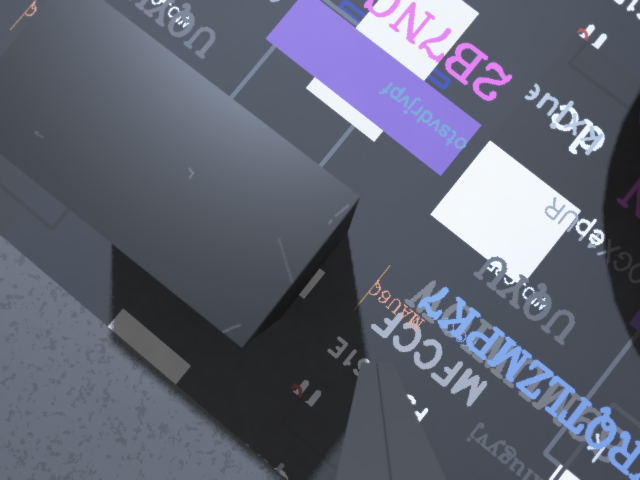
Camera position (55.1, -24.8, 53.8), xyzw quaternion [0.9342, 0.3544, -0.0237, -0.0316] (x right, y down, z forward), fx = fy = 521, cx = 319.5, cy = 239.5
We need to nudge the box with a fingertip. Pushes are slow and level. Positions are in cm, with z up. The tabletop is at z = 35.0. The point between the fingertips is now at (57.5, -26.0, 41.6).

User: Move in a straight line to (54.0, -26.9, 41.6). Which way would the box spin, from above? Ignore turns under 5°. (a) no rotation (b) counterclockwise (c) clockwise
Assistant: c

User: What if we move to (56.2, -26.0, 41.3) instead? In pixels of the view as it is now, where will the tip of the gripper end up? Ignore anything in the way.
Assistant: (334, 346)

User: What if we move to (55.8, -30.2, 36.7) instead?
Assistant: (237, 417)

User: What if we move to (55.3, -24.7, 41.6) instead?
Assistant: (341, 281)

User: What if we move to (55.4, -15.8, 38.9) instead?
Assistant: (544, 54)

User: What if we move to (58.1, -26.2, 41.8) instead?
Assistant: (393, 414)

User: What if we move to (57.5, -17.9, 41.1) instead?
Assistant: (591, 131)

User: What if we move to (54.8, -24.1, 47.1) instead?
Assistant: (354, 223)
